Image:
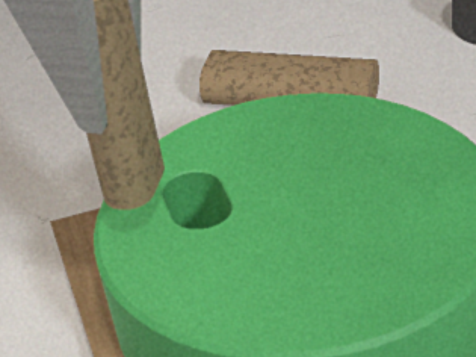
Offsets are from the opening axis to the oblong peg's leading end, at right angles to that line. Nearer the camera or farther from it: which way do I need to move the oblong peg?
Farther from it.
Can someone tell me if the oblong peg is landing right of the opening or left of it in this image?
It's landing left of it.
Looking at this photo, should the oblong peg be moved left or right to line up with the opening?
It should be moved right.
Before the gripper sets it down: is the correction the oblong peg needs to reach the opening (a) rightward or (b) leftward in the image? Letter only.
a
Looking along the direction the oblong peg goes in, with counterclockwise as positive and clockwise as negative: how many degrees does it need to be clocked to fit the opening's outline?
30°
